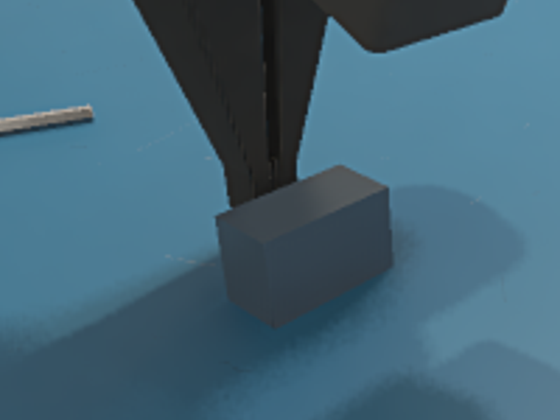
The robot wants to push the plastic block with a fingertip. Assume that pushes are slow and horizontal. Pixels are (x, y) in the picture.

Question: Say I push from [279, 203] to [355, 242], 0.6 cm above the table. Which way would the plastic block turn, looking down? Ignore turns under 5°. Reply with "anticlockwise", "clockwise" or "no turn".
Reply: clockwise
